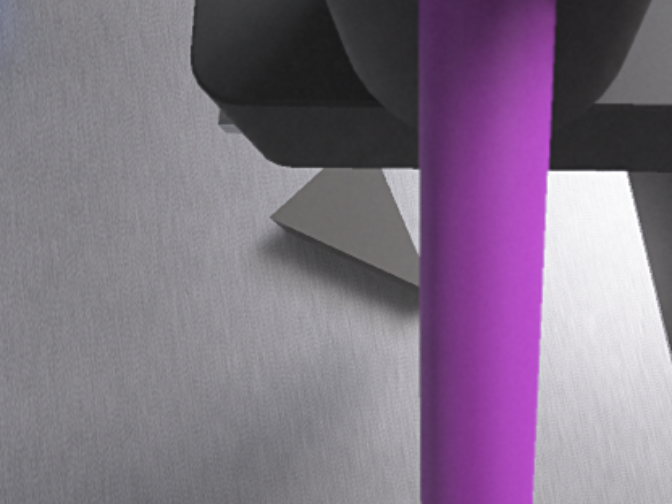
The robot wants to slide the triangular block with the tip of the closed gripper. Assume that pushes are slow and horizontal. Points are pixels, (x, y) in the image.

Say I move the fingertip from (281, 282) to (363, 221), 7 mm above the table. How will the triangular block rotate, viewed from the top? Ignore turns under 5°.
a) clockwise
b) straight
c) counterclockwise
a
